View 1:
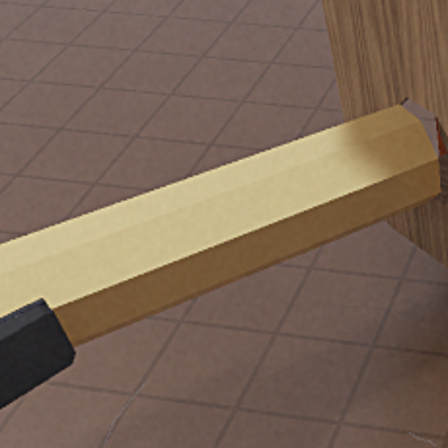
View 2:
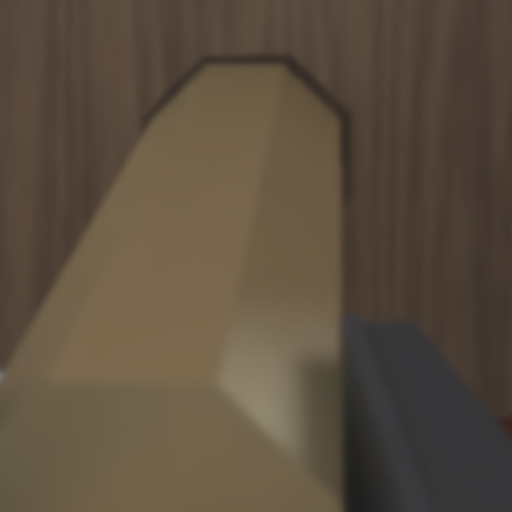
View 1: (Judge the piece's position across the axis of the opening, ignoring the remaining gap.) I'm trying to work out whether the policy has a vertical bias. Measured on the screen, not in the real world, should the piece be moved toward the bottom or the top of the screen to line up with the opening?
Bottom

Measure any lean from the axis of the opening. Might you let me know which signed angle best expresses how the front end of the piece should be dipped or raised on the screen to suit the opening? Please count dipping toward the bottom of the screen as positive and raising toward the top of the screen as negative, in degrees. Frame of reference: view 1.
-5°

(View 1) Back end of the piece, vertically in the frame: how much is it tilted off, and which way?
5°, up

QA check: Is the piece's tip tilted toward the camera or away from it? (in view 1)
The tip is tilted 4° toward the camera.

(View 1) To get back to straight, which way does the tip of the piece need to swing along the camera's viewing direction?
Away from the camera

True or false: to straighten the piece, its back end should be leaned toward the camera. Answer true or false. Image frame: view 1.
true
